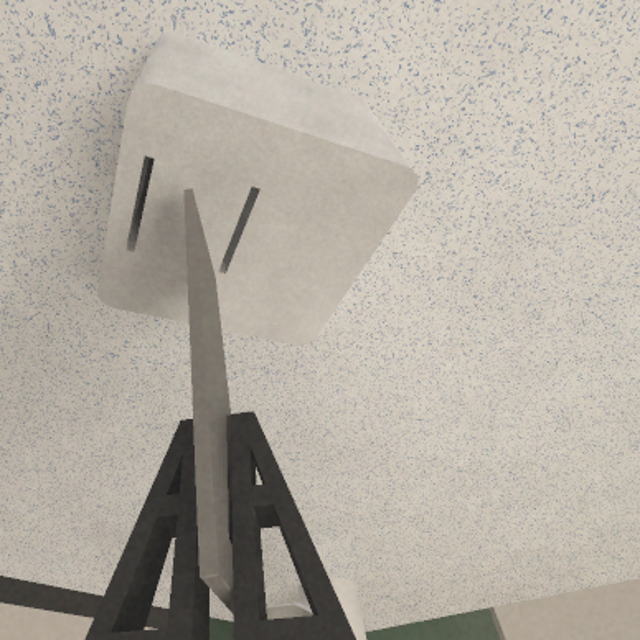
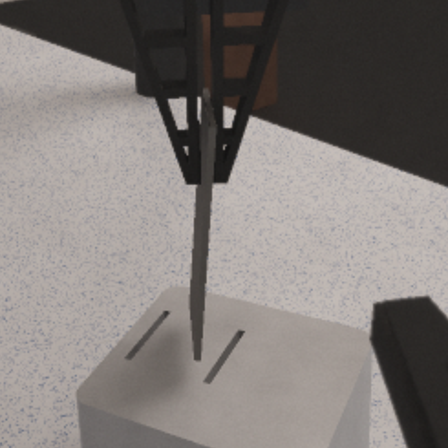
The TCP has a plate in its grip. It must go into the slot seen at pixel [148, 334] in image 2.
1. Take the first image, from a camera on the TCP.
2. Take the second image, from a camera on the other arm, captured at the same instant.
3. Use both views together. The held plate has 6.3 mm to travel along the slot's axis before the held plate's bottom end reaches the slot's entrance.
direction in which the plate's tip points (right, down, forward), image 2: [-0.01, 0.94, 0.34]
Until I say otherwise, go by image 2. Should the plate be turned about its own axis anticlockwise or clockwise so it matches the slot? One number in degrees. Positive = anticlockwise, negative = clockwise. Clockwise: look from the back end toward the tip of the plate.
-27.3
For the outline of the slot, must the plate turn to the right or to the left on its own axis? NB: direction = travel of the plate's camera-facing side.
left
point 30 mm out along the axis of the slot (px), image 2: x=143, y=257
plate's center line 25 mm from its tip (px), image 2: x=198, y=266
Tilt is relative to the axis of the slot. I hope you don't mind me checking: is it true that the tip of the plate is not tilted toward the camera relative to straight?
Yes
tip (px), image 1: x=201, y=237
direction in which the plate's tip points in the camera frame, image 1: [-0.11, -0.67, 0.73]
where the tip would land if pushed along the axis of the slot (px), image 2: x=195, y=347
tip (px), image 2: x=194, y=331
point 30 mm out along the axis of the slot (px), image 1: x=118, y=281
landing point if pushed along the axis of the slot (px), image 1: x=202, y=224
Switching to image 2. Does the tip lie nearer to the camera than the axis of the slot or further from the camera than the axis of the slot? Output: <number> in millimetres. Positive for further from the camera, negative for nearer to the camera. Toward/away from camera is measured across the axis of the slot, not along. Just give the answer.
-8.0
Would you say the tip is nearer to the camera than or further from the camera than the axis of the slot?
nearer
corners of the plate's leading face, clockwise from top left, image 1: x=183, y=189, x=192, y=187, x=215, y=277, x=208, y=278
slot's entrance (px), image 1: x=139, y=208
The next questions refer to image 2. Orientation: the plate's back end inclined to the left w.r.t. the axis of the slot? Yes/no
no
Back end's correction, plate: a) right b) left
b
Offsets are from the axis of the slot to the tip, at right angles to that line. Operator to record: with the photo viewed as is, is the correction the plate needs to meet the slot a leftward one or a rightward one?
Leftward
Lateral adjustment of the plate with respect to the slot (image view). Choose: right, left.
Left
